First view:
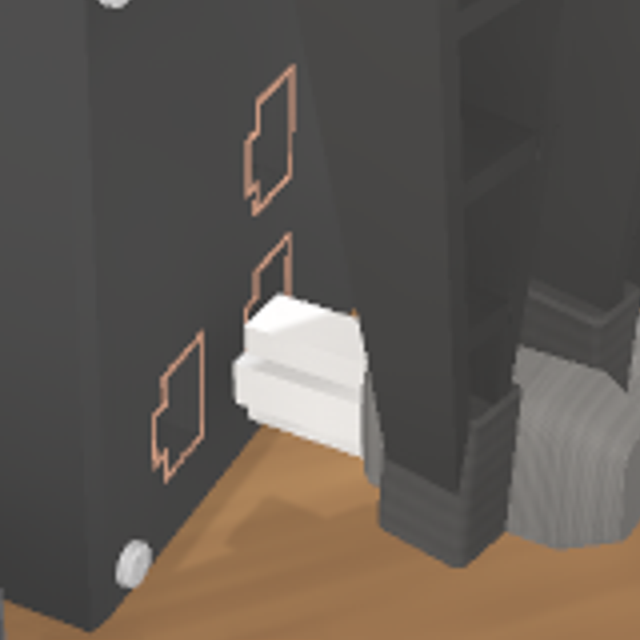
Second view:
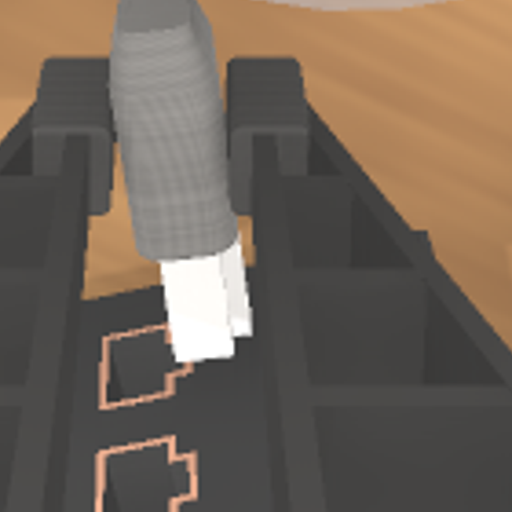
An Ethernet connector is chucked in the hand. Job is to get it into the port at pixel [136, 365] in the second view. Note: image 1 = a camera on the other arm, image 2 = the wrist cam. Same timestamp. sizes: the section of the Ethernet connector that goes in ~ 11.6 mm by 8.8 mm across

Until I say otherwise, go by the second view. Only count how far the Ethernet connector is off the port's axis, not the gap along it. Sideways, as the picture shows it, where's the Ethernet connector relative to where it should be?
Too far right
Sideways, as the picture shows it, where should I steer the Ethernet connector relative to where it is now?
Further left
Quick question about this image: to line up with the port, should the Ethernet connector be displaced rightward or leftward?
It should be displaced leftward.
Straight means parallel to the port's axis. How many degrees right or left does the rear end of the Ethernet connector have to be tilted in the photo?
4° left.
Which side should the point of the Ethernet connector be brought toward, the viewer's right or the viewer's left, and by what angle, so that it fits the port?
The viewer's right, 4°
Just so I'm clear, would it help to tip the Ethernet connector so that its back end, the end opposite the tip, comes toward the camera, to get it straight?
No
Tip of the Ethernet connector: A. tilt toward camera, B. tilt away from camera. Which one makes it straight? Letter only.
A
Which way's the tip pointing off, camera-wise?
Away from the camera.
